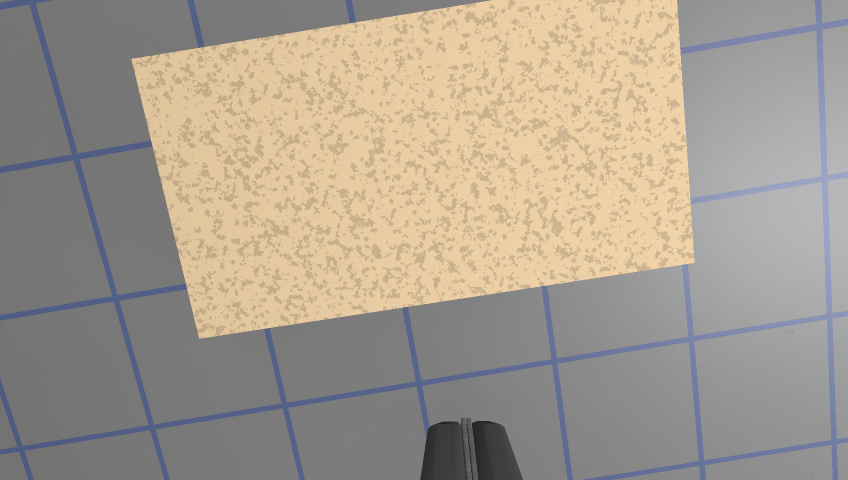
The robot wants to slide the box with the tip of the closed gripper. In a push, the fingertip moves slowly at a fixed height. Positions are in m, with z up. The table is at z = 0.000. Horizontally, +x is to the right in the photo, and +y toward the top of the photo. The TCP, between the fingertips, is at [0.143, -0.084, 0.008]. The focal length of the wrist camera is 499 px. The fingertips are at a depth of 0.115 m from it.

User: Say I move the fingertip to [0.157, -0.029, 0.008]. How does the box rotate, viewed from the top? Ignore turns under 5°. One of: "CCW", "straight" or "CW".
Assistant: CCW
